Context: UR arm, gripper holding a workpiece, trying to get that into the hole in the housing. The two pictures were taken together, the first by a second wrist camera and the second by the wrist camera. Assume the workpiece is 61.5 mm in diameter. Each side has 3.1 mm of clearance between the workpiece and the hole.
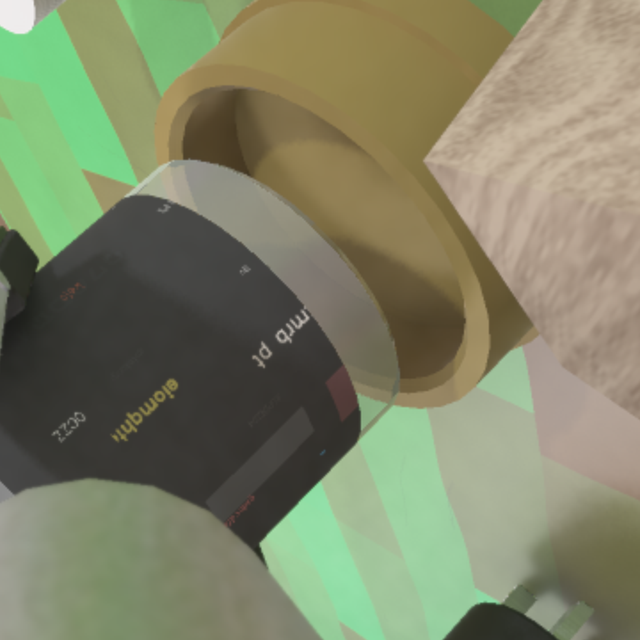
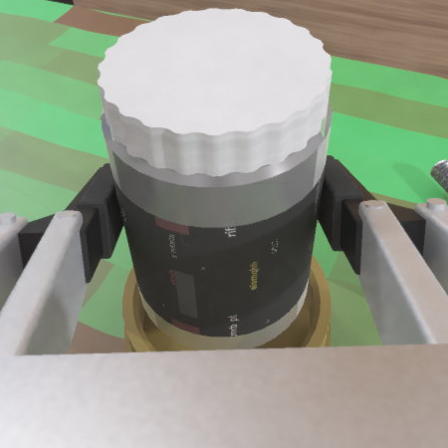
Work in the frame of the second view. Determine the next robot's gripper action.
It's lined up and straight, so push it straight in.
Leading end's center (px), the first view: x=269, y=290
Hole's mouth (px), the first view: x=303, y=250
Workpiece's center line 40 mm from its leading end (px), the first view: x=117, y=433
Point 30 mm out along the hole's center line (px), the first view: x=193, y=352
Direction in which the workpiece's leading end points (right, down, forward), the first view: [0.72, -0.66, 0.23]
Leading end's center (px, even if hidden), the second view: x=222, y=277
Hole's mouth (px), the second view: x=225, y=293
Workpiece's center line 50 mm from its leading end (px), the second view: x=218, y=180
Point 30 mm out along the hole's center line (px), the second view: x=224, y=243
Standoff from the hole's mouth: 11 mm
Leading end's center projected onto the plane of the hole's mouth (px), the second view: x=223, y=294
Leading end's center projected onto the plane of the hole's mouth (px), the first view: x=308, y=254

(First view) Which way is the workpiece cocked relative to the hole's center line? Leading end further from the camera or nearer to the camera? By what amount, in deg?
0°

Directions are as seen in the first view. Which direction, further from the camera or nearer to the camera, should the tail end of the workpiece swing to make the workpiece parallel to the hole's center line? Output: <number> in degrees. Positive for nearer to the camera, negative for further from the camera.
0
